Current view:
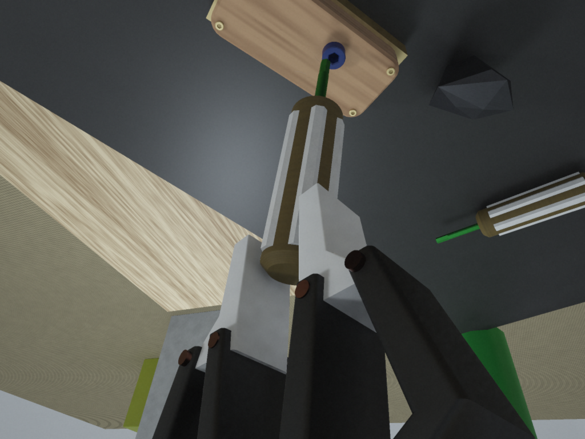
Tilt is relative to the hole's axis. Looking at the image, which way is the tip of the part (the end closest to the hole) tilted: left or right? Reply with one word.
right
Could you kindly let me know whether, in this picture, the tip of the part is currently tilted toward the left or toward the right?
The tip is tilted toward the right.
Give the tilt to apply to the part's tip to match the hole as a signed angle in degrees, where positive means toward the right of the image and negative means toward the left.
-5°
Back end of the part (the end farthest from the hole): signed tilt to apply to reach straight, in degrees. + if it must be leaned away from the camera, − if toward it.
-8°
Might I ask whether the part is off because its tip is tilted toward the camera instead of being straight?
Yes
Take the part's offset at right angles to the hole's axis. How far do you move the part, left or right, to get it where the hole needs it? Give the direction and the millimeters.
3.9 mm right
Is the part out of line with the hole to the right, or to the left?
left
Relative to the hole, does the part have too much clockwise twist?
Yes.
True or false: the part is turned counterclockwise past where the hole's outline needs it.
False
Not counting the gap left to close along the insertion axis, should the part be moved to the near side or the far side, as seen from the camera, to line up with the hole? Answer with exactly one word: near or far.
far
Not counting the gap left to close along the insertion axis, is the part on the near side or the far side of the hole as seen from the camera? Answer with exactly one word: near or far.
near
